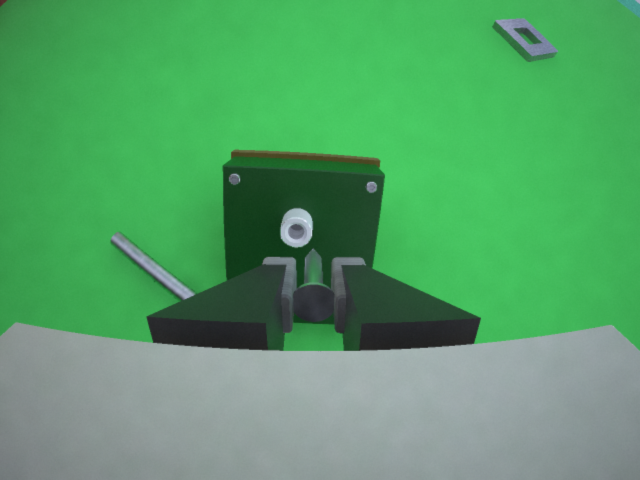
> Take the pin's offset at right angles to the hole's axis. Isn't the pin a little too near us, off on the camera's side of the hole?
Yes
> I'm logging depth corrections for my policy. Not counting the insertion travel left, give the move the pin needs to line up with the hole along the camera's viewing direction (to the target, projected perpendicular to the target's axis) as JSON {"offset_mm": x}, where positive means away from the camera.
{"offset_mm": 3.5}
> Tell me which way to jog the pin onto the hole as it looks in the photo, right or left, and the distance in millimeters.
Left, 6.7 millimeters
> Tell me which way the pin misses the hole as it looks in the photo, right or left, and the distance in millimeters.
Right, 6.7 millimeters
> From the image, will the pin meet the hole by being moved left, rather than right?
Yes
